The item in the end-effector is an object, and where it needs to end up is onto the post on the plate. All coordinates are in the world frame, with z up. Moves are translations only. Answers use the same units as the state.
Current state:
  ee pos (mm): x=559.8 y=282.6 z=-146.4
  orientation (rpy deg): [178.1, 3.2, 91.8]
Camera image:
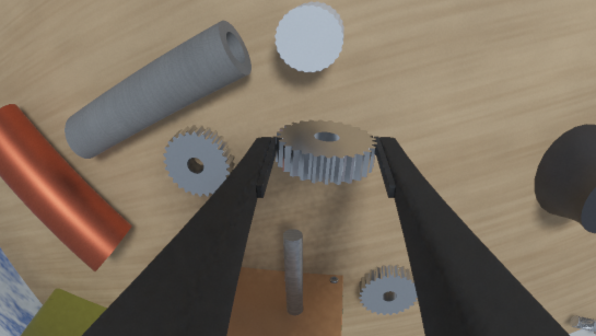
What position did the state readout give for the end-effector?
x=559.8 y=282.6 z=-146.4
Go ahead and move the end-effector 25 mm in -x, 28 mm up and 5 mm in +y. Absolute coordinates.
x=534.8 y=287.6 z=-118.4
